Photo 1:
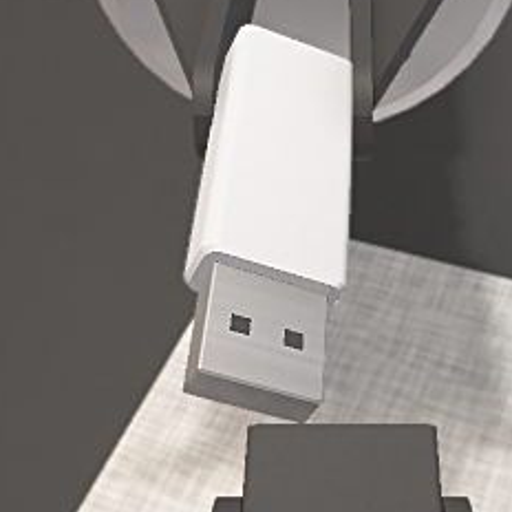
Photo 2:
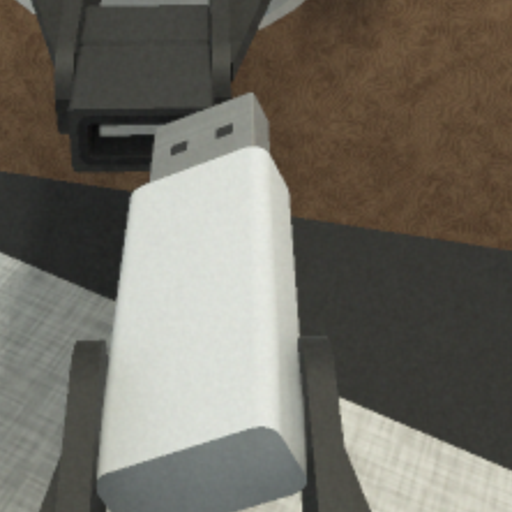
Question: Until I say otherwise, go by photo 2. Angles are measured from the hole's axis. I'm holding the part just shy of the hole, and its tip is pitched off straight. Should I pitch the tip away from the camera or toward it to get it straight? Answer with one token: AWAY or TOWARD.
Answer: TOWARD
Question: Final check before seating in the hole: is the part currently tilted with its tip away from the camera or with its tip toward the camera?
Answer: It is tilted with its tip 2° away from the camera.
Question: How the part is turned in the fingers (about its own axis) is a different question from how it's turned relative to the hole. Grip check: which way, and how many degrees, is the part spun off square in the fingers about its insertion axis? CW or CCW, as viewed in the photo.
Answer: CCW 25°
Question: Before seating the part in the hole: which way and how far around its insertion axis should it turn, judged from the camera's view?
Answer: clockwise 25°
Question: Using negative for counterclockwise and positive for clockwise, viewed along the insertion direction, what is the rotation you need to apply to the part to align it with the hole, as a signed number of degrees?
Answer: +25°
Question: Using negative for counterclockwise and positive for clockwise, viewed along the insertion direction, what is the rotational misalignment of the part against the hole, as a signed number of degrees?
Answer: -25°
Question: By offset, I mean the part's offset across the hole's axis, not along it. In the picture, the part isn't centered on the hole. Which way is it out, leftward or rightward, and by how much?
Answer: Rightward, 8 mm
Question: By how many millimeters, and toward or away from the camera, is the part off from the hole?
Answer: 4 mm toward the camera.
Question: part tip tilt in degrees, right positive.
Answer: 2
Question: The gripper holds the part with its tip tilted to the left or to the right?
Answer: The tip is tilted to the right.
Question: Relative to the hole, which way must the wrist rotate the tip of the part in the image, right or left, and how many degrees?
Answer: Left, 2 degrees
